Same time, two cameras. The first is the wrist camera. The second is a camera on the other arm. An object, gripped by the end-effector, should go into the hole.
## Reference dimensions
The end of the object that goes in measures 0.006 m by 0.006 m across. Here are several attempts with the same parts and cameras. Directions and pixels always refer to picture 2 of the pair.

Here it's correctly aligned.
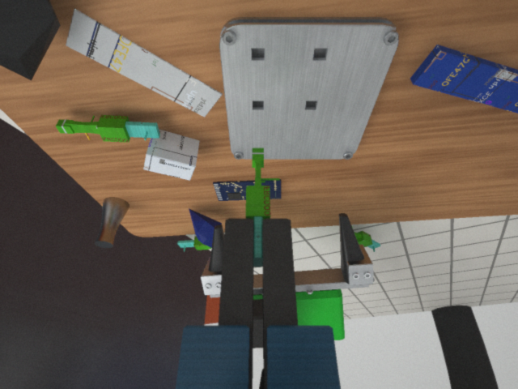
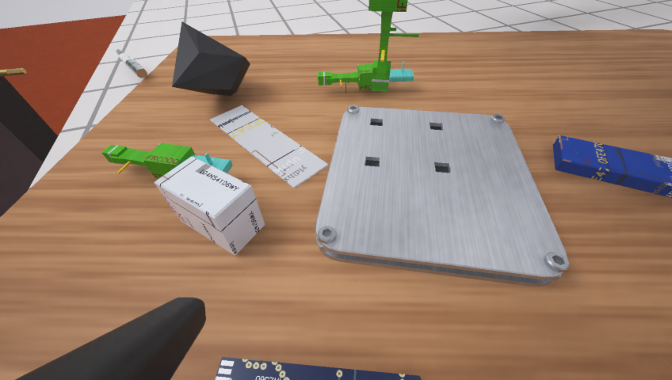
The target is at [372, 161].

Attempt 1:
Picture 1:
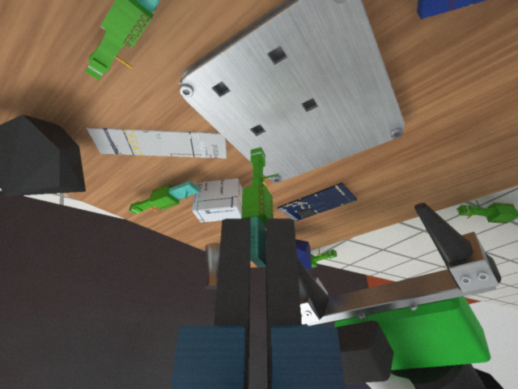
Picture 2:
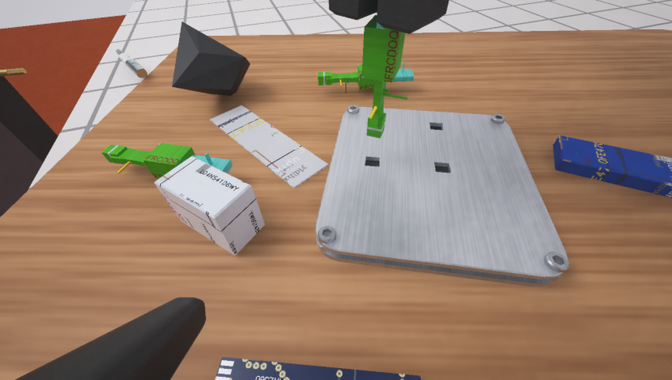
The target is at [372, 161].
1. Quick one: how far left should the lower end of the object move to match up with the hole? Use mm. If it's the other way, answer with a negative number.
0.0

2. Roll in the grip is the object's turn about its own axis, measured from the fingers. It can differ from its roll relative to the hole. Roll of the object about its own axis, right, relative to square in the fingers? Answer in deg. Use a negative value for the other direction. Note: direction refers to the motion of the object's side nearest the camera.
21

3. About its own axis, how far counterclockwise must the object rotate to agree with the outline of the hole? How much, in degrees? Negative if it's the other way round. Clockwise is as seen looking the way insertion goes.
13

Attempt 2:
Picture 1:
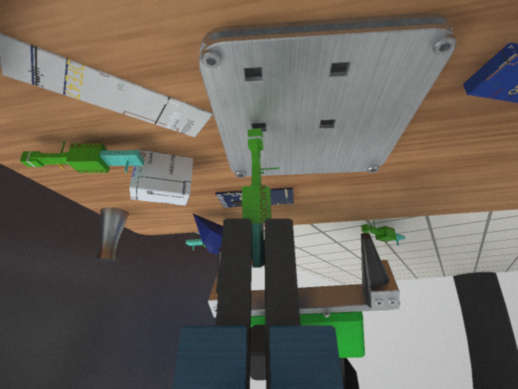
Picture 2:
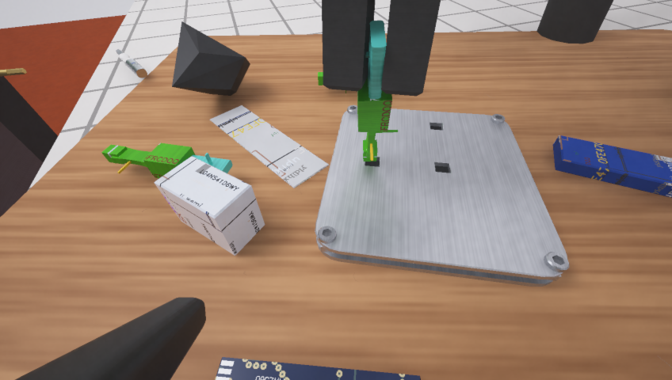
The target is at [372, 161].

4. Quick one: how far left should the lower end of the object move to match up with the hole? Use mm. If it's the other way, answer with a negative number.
-1.6

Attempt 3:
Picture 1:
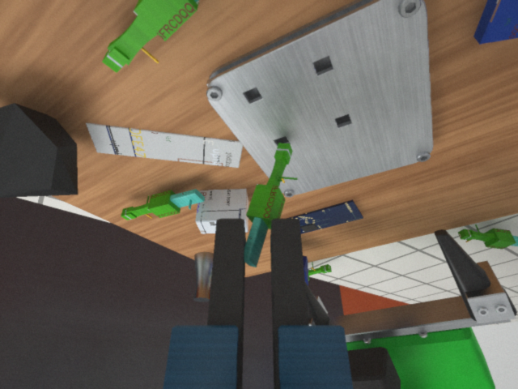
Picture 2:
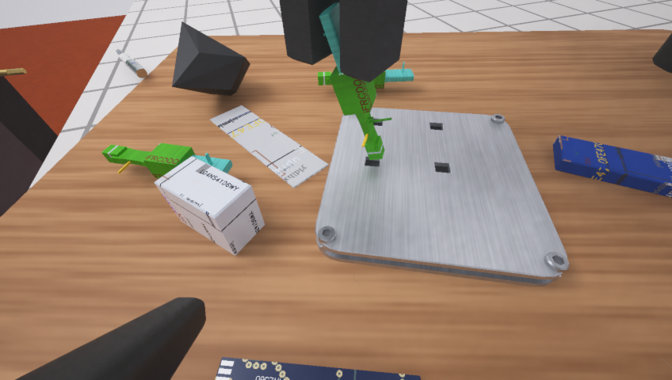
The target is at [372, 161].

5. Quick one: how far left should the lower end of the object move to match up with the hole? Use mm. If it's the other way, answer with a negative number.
1.8

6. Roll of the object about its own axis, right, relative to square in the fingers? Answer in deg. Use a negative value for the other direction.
20

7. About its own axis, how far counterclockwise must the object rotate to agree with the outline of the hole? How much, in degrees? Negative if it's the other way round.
8

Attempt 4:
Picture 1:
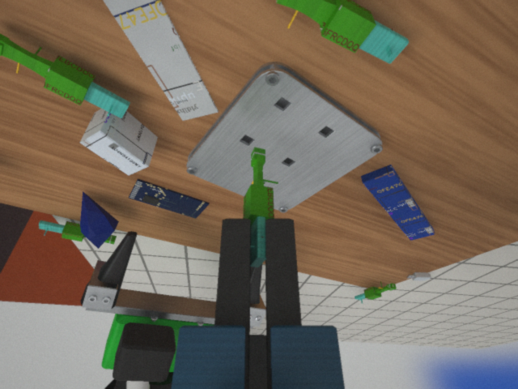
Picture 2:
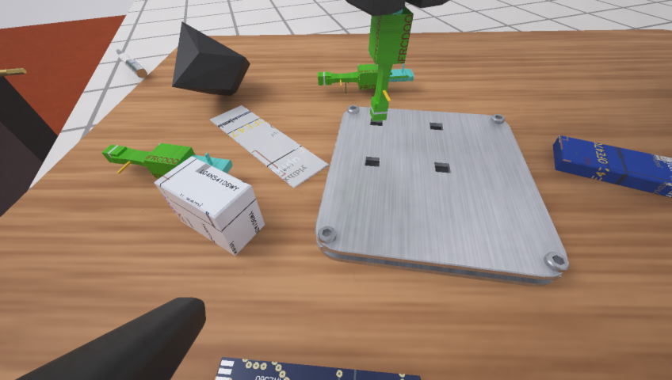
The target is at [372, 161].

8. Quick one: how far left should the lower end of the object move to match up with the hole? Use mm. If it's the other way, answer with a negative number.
0.4
